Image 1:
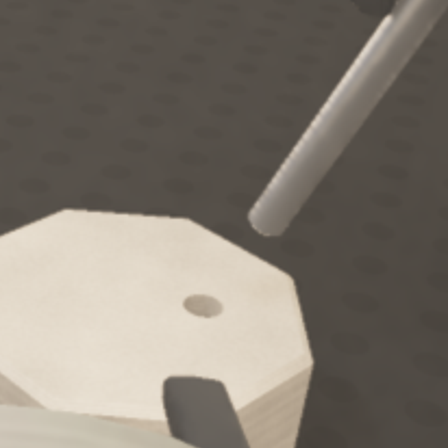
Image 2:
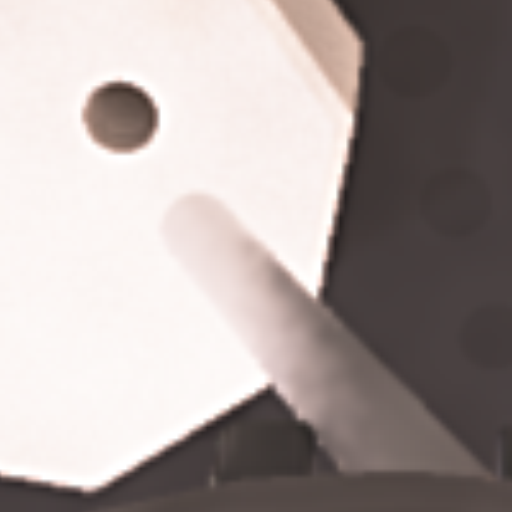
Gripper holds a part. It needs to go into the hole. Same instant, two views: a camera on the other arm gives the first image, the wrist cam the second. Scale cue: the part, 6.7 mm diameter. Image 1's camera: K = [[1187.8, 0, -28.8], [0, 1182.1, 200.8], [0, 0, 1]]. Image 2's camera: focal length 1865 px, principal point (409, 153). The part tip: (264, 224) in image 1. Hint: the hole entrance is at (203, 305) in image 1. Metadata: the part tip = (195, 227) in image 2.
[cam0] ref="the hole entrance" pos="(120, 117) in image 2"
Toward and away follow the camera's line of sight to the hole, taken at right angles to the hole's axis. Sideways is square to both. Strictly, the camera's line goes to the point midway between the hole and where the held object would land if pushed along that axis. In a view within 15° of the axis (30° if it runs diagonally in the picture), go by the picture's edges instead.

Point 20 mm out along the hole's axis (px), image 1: (217, 217)
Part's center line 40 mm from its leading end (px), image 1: (392, 46)
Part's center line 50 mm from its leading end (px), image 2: (382, 438)
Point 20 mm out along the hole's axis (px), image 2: (86, 183)
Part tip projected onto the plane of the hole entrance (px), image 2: (223, 143)
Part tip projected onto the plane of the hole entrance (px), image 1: (244, 333)
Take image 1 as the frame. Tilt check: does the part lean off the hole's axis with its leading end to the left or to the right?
Left
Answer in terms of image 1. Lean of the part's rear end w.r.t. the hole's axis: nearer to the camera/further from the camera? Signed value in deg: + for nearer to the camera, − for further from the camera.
+5
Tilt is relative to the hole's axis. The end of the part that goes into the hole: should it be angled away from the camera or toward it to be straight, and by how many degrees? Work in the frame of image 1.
Toward the camera, 5°
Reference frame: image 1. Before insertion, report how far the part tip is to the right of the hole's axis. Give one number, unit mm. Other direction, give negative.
+8.3
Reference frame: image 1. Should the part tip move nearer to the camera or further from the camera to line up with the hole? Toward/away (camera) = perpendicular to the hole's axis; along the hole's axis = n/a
Further
